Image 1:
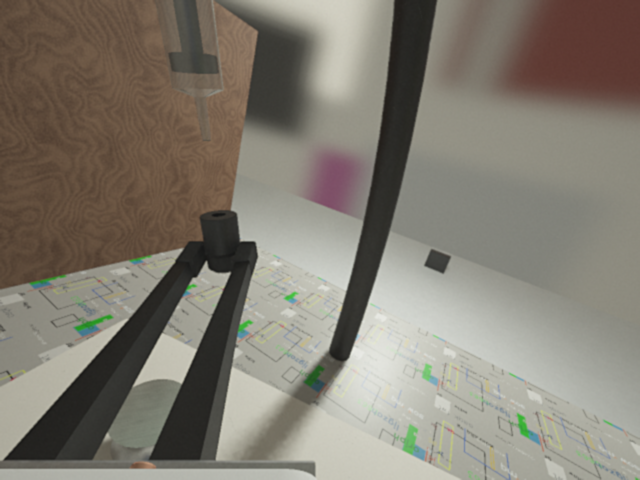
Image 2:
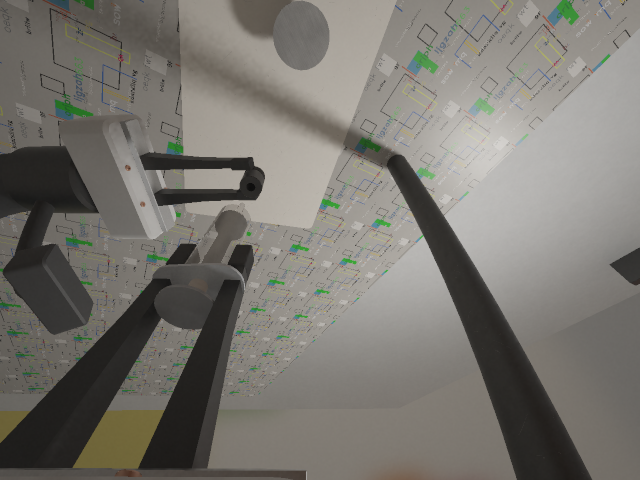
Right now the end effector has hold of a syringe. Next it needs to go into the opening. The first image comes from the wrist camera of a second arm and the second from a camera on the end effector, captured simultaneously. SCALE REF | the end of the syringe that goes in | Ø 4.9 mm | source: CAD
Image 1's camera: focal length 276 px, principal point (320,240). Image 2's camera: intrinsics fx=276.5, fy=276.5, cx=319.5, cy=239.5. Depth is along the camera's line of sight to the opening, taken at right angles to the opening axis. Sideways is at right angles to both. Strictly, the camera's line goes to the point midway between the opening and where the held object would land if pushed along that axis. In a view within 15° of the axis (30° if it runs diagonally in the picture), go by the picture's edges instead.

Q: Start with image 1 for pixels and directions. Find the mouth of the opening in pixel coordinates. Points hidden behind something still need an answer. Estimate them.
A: (218,214)

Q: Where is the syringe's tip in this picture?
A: (206,140)

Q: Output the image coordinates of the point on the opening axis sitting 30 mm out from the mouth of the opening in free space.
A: (210,155)

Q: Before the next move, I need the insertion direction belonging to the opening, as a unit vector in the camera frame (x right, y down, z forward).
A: [0.00, 0.93, 0.38]

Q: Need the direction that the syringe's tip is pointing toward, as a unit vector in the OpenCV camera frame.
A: [-0.02, 0.89, 0.45]

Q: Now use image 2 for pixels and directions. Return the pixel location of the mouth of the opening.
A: (250,187)

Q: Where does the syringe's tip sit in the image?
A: (242,204)

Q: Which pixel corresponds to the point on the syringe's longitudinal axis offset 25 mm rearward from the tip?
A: (233,221)

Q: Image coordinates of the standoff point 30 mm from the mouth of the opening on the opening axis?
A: (245,201)

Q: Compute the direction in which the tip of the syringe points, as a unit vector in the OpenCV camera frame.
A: [-0.01, -0.53, 0.85]

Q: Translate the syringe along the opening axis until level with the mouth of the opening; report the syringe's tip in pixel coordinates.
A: (249,187)

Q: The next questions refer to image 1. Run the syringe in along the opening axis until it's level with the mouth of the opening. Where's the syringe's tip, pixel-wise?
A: (217,215)

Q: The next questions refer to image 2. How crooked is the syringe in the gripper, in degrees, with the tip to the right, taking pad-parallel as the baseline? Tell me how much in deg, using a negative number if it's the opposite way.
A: 0

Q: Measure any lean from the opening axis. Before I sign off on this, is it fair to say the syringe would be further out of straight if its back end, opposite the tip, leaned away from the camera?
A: Yes

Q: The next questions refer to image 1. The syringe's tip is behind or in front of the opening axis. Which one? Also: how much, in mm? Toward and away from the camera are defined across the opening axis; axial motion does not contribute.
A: In front, 1 mm

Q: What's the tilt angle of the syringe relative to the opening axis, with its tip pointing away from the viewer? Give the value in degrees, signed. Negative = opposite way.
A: 5
